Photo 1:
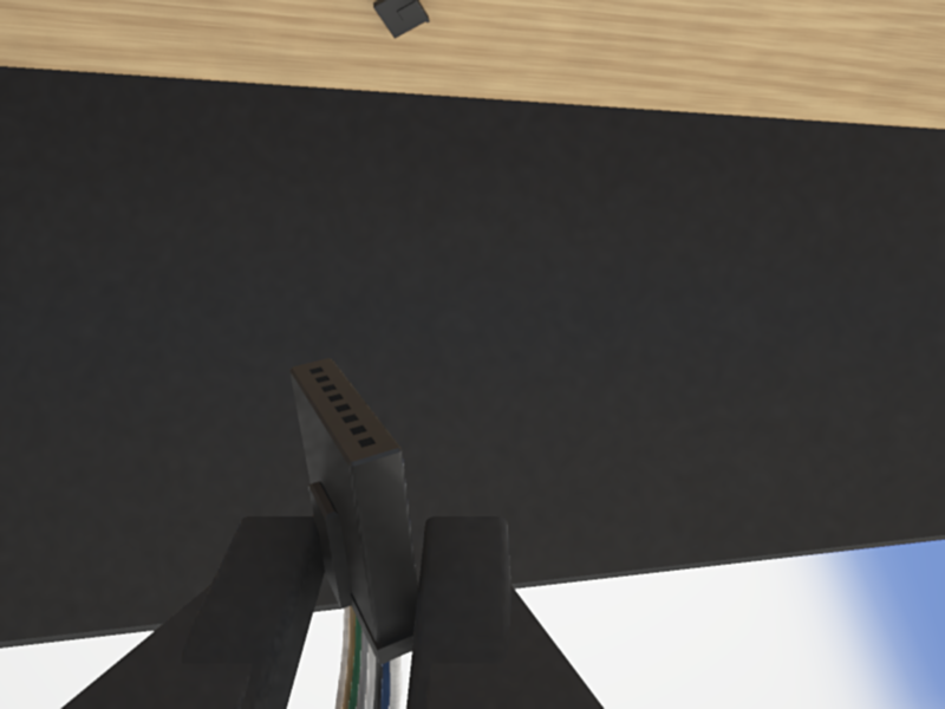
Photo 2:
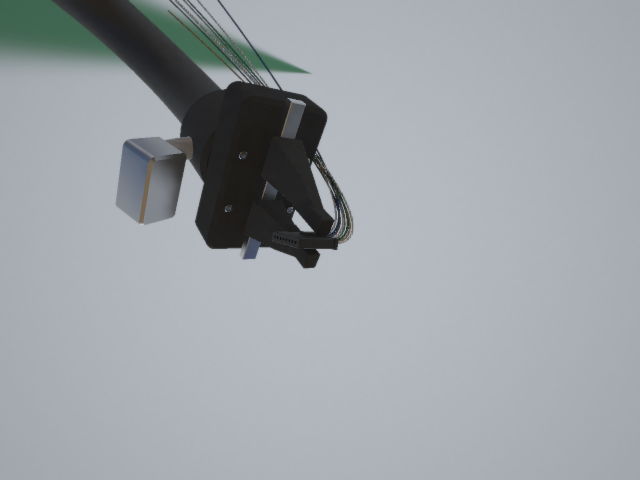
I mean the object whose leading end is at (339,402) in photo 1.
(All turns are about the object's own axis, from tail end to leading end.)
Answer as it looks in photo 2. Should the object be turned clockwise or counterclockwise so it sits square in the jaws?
clockwise

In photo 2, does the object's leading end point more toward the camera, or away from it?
toward

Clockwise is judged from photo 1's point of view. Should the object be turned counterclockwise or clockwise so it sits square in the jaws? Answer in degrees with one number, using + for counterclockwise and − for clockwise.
-27
